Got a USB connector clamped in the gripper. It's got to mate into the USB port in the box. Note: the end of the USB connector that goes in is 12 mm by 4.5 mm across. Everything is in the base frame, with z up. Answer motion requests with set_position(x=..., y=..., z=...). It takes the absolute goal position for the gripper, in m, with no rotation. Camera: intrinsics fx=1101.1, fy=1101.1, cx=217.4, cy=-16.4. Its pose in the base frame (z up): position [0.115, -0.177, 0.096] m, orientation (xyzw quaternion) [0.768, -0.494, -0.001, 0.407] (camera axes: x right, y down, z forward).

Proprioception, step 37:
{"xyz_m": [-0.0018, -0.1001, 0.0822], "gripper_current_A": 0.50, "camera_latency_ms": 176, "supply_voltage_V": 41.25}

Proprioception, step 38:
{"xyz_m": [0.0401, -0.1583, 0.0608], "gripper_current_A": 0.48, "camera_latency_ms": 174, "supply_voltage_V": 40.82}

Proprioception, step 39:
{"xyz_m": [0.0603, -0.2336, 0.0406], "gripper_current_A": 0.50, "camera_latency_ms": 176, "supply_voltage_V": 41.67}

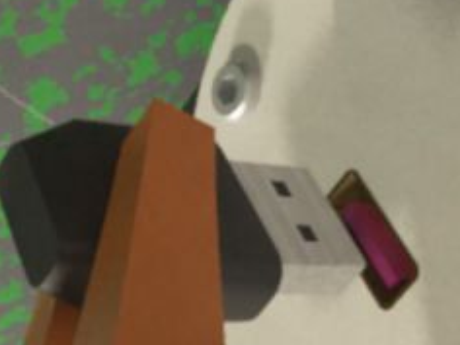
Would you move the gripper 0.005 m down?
set_position(x=0.0603, y=-0.2336, z=0.0356)
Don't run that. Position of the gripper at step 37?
[-0.0018, -0.1001, 0.0822]
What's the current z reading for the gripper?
0.0406
